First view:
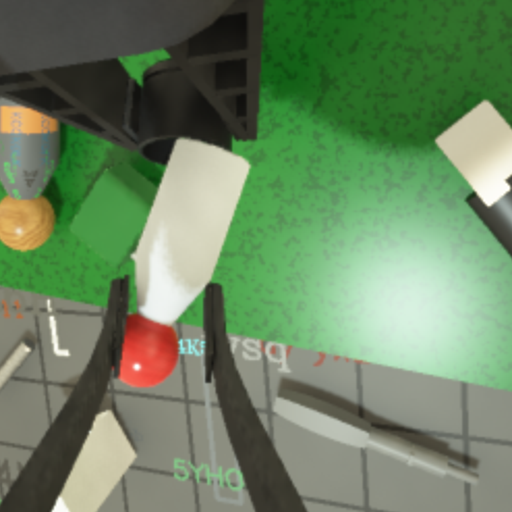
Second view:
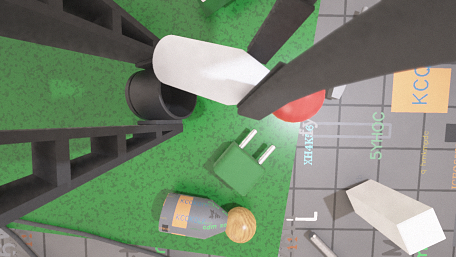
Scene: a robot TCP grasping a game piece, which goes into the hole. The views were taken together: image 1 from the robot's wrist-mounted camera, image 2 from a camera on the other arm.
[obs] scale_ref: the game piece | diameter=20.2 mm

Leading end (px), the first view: [213, 151]
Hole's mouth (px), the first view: [184, 153]
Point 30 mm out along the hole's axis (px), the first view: [179, 260]
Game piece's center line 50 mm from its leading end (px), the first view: [147, 337]
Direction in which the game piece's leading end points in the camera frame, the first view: [0.34, -0.93, 0.12]
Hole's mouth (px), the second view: [180, 91]
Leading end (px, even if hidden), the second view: [170, 60]
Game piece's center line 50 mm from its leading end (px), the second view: [284, 92]
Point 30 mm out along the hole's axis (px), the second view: [236, 84]
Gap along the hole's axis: 3.6 mm
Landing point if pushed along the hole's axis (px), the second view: [164, 62]
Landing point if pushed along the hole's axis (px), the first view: [214, 138]
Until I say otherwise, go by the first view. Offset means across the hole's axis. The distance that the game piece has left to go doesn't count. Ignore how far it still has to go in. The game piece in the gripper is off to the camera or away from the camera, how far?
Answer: To the camera, 12.8 mm.
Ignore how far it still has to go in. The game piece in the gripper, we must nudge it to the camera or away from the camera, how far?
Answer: Away from the camera, 12.8 mm.
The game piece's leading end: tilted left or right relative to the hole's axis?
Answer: Right
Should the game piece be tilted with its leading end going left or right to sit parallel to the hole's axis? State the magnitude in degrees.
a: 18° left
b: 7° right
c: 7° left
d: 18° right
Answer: a
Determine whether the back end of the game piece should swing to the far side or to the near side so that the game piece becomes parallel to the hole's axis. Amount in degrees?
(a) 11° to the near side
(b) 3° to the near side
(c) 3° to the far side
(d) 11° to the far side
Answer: a
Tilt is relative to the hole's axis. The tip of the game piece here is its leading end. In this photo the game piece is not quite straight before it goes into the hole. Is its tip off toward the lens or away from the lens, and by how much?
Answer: Toward the lens, 11°
